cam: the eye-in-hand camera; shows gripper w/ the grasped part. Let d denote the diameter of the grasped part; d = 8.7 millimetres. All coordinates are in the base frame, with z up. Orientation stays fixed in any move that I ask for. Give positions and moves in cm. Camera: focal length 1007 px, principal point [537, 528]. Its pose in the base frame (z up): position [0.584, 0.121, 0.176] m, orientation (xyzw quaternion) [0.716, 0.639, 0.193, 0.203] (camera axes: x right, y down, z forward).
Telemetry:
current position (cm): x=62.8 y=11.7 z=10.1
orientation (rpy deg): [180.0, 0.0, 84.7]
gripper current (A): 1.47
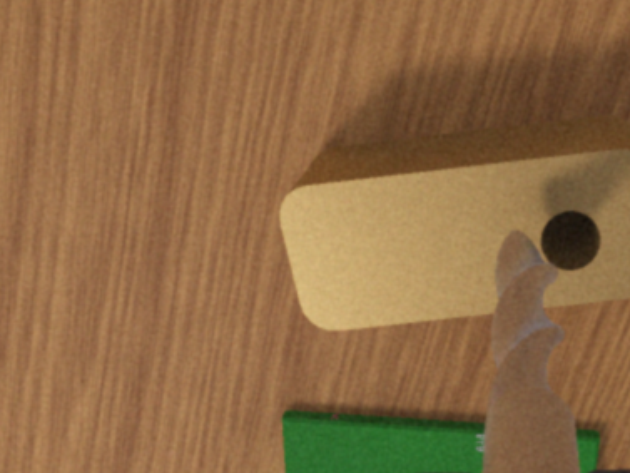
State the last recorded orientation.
[180.0, 0.0, 84.7]
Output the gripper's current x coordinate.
62.8
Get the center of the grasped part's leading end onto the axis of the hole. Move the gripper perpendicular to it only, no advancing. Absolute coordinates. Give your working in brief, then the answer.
Now at x=62.8 y=11.7 z=10.1
Move by x=0.1 y=0.7 z=0.0
x: 62.8 + 0.1 = 62.9
y: 11.7 + 0.7 = 12.4
z: 10.1 + 0.0 = 10.1
Answer: x=62.9 y=12.4 z=10.1
